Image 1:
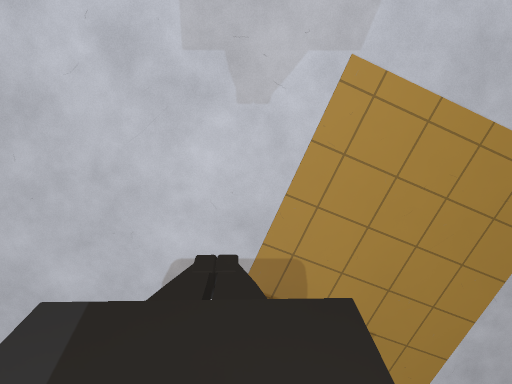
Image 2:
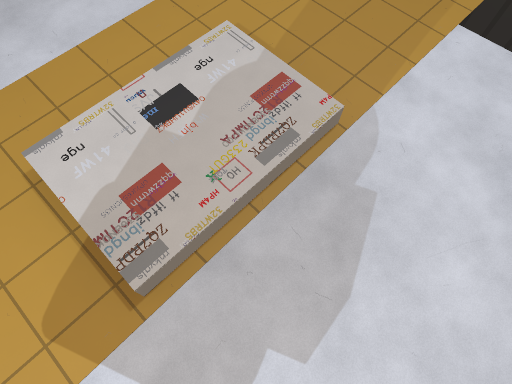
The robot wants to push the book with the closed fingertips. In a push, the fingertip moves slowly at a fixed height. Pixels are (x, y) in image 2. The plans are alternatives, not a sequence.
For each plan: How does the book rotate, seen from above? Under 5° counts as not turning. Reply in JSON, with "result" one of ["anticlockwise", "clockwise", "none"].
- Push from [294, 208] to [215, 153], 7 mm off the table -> {"result": "none"}
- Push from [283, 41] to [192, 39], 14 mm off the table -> {"result": "anticlockwise"}
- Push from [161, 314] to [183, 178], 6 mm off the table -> {"result": "clockwise"}
